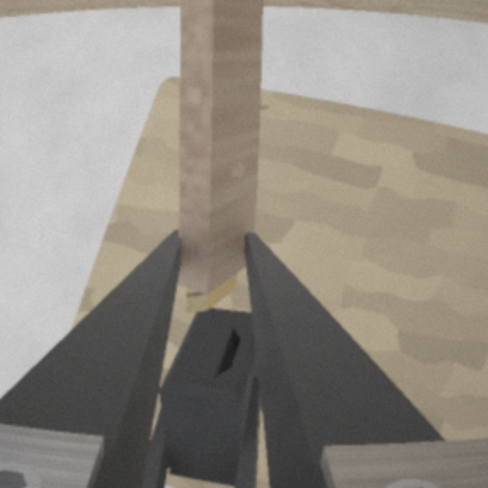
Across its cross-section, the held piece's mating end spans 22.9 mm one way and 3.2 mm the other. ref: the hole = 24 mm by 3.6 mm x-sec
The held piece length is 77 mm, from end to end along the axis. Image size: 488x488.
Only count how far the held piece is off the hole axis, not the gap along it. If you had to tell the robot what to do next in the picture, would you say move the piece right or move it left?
I'd say move it right.

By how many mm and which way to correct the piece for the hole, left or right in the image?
3.5 mm right

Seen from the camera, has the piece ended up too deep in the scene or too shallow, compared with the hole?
Too shallow

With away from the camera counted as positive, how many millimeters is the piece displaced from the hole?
-15.9 mm

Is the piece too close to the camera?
Yes.

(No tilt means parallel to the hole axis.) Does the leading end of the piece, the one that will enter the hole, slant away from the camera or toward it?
toward

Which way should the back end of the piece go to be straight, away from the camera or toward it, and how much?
Toward the camera, 7 degrees.

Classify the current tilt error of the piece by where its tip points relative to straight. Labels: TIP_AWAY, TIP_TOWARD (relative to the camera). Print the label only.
TIP_TOWARD

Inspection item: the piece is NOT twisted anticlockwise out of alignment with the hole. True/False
True

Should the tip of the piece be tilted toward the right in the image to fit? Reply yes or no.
yes

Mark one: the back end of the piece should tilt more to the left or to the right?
left

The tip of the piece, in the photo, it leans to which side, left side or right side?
left
